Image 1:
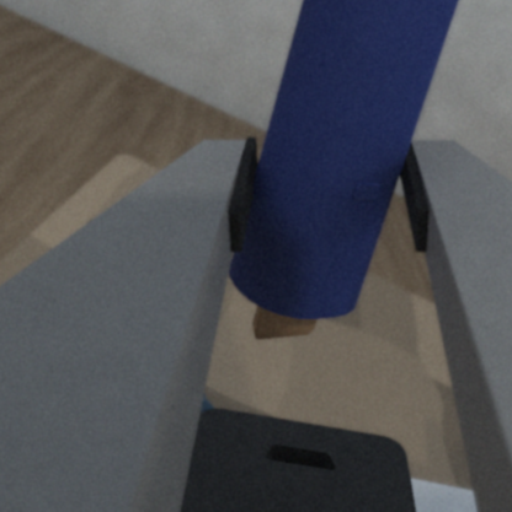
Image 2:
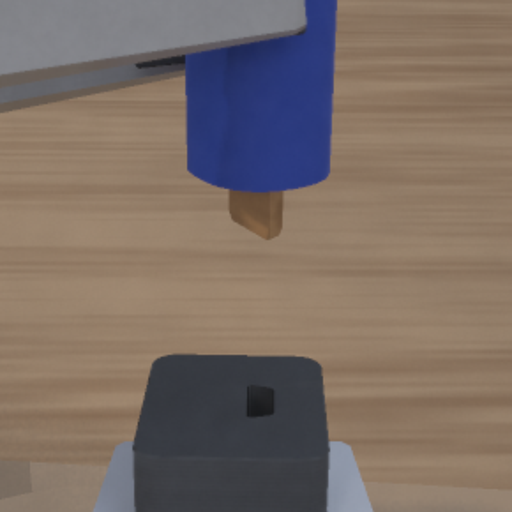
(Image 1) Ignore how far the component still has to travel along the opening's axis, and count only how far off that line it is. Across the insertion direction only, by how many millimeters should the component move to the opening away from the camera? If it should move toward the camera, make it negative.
+1 mm

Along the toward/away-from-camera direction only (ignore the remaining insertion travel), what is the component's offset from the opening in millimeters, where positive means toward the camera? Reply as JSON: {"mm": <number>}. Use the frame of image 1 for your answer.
{"mm": 1}

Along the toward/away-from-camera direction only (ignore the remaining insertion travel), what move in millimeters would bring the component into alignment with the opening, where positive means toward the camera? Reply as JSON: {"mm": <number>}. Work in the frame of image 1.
{"mm": -1}

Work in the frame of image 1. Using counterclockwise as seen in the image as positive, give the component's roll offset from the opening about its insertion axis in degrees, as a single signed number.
32

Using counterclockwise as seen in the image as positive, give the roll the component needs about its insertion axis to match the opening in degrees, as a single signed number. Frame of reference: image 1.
-32

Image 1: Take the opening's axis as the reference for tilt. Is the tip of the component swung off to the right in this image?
No.

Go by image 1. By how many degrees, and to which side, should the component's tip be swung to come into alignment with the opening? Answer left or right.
4 degrees, right

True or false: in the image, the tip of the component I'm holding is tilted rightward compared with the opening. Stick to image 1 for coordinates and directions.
False

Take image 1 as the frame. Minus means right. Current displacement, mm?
6 mm
